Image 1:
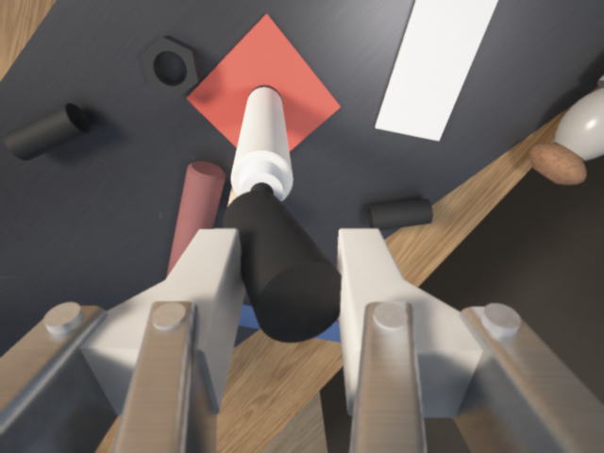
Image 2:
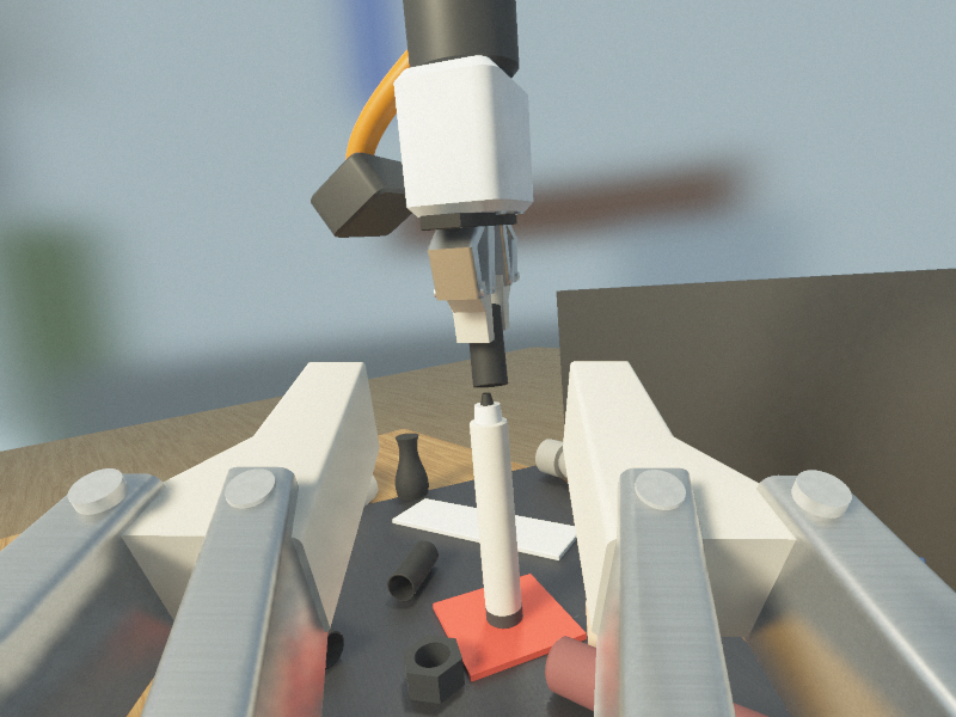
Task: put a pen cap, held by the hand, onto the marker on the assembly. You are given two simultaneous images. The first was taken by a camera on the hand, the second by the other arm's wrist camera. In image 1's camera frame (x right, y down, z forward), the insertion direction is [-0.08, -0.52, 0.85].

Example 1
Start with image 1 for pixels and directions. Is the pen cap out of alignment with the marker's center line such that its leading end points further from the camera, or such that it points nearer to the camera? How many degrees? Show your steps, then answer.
Leading end at (255, 220)
30 mm back along its center line: (286, 275)
If it were straight, that would be at (250, 292)
The difference has a component of 14.8 px nearer to the camera
At about 3.7 px/mm, that's 14.8 / 3.7 = 4.0 mm
Its back end leans asin(4.0 / 30) = 8° that way, so its leading end points further from the camera
=> further, 8°
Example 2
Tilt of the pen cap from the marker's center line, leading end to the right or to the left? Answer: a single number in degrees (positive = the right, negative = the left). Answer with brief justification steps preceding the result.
Leading end at (255, 220)
30 mm back along its center line: (286, 275)
If it were straight, that would be at (250, 292)
The difference has a component of 35.3 px to the right
At about 4.81 px/mm, that's 35.3 / 4.81 = 7.3 mm
Its back end leans asin(7.3 / 30) = 14° that way, so its leading end points to the left
=> -14
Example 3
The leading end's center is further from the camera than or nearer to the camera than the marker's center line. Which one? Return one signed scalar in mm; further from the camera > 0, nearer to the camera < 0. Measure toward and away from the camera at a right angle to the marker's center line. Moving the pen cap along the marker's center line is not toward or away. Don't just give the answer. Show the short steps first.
Image 1: leading end at (255, 220), marker at (261, 202)
Image 2: leading end at (490, 385), marker at (486, 393)
Let g be the gap along the axis, d the offset away from image 1's camera, and s the offset to the right in image 1
s ≈ -1.6 mm
In image 1 it looks 5.1 mm out along the axis: 0.46 g + 0.89 d + 0.01 s = 5.1
In image 2 it looks 3.5 mm out along the axis: 0.98 g - 0.09 d + 0.19 s = 3.5
Solving: g = 4.2 mm, d = 3.6 mm
=> 3.6
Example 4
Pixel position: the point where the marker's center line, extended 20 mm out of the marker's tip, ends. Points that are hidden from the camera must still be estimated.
(260, 241)
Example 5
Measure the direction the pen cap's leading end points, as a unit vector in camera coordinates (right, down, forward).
[-0.33, -0.40, 0.86]
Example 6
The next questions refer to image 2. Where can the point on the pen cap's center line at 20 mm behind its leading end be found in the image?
(486, 346)
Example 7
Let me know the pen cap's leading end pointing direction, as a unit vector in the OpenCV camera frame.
[0.09, 0.99, -0.14]
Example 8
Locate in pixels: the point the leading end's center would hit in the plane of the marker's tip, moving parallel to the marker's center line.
(491, 394)
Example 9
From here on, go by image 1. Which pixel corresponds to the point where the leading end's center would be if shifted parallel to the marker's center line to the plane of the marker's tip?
(255, 212)
